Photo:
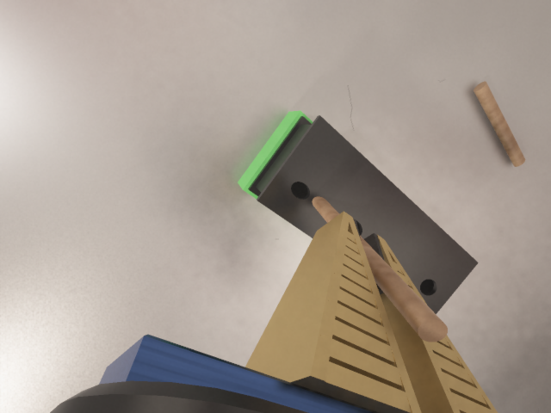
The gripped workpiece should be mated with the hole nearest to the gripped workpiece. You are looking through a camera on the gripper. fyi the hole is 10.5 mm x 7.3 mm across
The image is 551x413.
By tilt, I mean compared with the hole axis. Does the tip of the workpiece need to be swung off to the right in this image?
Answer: No.
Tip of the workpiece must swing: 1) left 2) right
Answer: 1
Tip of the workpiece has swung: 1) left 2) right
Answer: 2
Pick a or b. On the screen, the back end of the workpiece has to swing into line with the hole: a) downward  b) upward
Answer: b
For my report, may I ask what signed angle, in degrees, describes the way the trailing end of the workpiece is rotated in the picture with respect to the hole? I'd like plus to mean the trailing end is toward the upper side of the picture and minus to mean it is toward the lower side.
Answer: -6°
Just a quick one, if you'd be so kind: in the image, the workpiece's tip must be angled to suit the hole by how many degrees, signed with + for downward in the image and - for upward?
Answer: +6°
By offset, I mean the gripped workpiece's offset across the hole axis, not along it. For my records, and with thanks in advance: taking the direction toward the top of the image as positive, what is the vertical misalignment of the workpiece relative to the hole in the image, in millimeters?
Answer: -6.3 mm
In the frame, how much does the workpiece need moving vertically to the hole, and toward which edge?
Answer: 6.3 mm, toward the top edge
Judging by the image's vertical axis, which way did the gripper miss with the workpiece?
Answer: Down
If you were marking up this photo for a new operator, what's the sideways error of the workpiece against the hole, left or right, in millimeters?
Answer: Right, 9.1 mm
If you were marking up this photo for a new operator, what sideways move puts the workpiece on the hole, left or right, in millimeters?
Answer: Left, 9.1 mm
